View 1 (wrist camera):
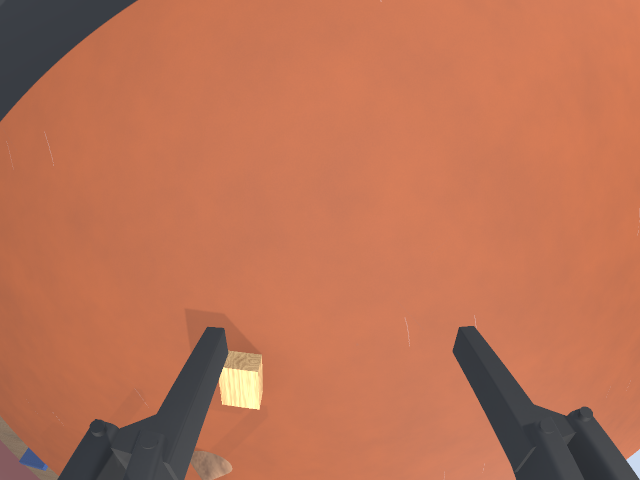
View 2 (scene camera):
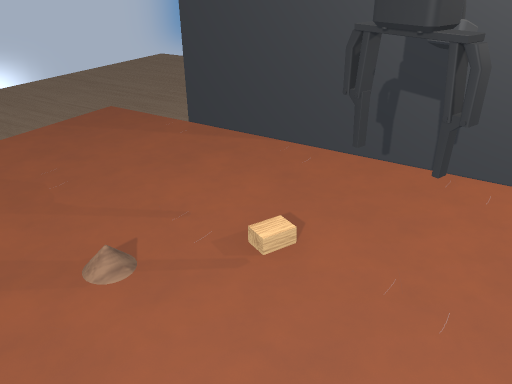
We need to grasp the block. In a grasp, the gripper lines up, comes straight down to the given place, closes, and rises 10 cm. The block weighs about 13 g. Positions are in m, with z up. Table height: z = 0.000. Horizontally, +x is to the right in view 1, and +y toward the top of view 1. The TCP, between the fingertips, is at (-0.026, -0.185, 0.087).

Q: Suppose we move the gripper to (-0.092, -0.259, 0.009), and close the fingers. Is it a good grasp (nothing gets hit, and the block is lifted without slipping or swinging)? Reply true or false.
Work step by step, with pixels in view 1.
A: Open fingertips: (181, 352) and (296, 360)
Their height above the table: 0.009 m
Way in: clear.
The fingers overlap it by 0.010 m from their tips.
Width at the pads: 0.027 m
Once gripped, the pads press on it head-on.
Weight: about 13 g
Center of mass: (241, 380), 0.019 m horizontally from the middle of where it's gripped
The pads can hold that.
Answer: true

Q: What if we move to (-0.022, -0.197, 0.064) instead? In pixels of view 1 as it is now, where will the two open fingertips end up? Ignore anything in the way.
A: (251, 331) and (439, 330)

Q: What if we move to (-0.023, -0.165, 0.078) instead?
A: (232, 282) and (463, 282)
